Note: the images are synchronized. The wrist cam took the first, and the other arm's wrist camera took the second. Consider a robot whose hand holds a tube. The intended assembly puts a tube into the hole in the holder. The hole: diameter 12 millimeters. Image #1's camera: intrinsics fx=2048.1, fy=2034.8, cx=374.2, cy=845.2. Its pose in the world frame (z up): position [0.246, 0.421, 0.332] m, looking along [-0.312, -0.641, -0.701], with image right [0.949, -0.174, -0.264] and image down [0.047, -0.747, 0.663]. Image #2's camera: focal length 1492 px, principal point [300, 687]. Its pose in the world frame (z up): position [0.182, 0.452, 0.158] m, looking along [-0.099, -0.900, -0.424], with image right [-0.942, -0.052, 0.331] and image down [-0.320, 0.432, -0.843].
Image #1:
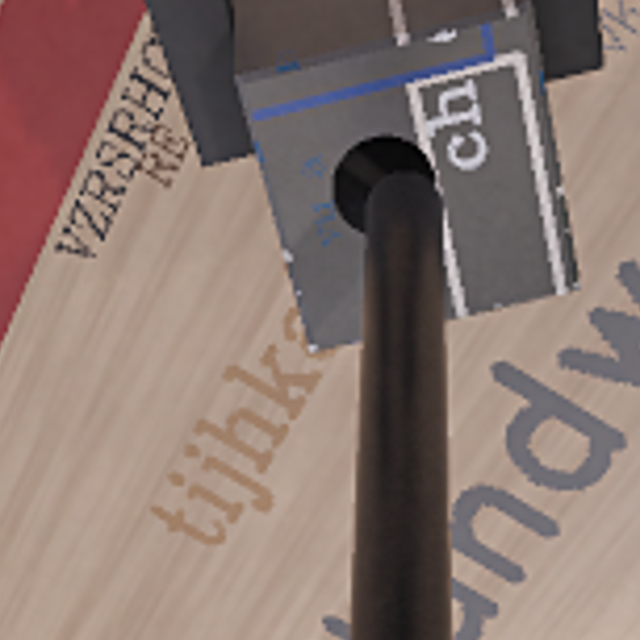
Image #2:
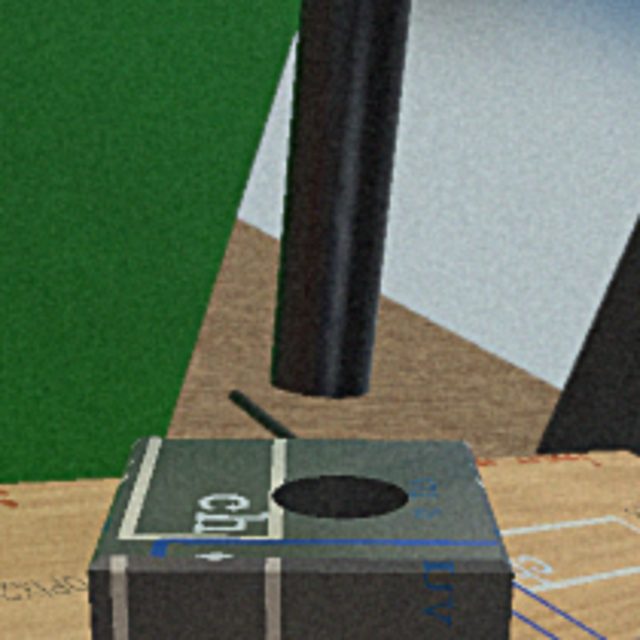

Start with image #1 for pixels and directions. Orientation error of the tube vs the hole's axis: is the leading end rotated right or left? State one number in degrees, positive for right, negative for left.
5

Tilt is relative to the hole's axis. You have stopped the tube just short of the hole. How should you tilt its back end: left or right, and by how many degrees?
Right, 5°

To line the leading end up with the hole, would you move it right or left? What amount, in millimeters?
1.9 mm left

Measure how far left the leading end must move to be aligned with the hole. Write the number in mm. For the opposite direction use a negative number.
1.9

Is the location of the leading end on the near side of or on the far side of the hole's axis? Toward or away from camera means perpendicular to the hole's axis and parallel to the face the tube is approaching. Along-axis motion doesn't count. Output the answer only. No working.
Near side

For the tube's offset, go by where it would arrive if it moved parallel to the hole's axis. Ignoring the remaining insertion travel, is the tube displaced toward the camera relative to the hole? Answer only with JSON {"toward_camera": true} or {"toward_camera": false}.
{"toward_camera": true}

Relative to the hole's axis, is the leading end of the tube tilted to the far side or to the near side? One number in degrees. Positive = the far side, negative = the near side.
-2

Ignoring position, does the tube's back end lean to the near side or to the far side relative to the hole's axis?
Far side
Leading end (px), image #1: [405, 208]
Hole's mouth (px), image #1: [384, 187]
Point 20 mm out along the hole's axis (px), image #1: [396, 261]
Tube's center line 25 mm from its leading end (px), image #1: [403, 317]
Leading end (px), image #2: [319, 385]
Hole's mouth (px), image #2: [340, 496]
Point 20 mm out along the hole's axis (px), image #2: [344, 260]
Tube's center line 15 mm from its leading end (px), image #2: [337, 198]
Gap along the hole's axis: 10.0 mm
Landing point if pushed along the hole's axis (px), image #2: [318, 500]
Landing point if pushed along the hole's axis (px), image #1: [398, 172]
